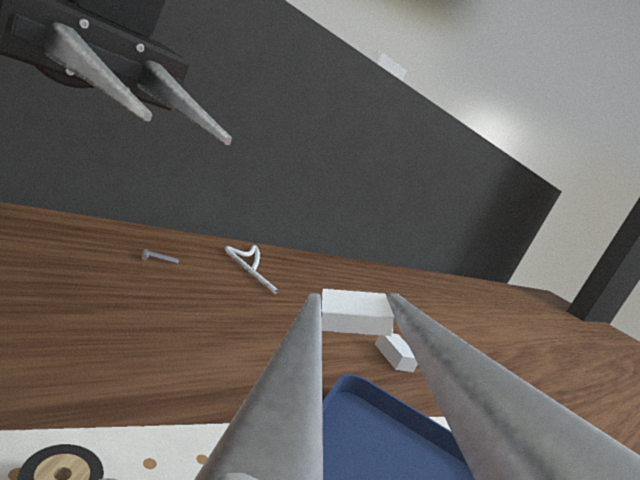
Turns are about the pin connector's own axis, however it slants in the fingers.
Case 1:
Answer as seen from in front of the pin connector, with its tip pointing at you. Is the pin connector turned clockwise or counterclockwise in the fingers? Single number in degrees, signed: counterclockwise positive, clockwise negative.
4
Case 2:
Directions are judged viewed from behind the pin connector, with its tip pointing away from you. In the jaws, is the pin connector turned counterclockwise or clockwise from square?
clockwise
